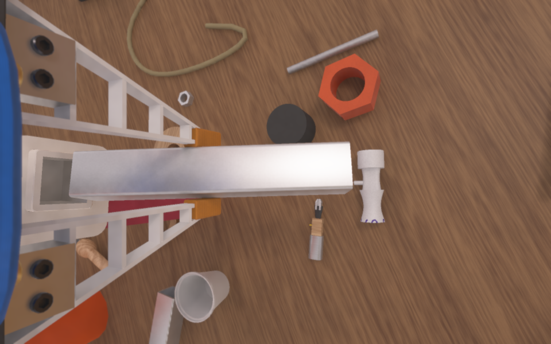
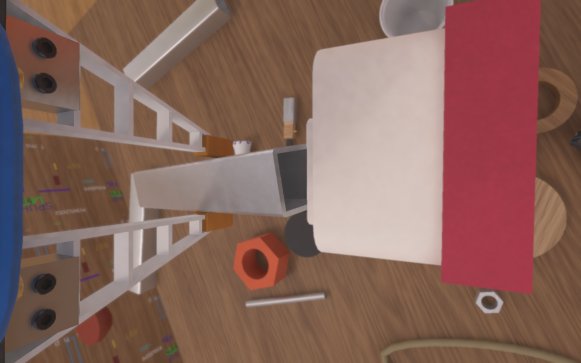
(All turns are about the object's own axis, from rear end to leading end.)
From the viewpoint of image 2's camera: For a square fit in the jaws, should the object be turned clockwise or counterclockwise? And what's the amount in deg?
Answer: Clockwise, 10 deg
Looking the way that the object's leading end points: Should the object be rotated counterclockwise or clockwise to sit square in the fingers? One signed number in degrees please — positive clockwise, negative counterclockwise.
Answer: -10
